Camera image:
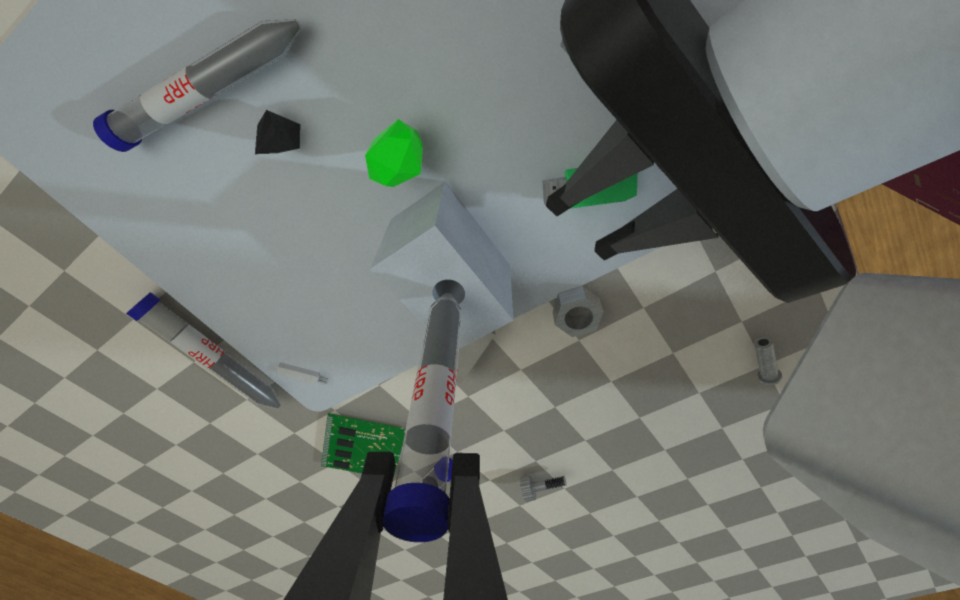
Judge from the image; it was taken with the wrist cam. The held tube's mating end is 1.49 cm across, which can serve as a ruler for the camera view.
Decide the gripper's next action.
It's lined up and straight, so push it straight in.
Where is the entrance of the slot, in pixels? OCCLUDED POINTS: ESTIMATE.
(448, 293)
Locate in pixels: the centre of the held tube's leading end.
(447, 296)
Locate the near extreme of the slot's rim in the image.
(450, 279)
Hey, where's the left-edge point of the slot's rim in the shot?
(432, 291)
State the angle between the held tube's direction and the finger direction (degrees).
0.0°
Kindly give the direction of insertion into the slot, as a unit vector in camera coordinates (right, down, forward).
[0.02, -0.57, 0.82]
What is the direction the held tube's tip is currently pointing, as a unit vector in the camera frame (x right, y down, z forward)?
[0.02, -0.57, 0.82]
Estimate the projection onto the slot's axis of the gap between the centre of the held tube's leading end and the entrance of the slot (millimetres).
2.6 mm
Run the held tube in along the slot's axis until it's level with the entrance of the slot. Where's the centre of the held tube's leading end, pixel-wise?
(448, 293)
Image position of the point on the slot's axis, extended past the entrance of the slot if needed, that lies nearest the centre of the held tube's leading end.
(448, 296)
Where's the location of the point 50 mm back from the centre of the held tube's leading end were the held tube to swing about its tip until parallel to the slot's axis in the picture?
(437, 370)
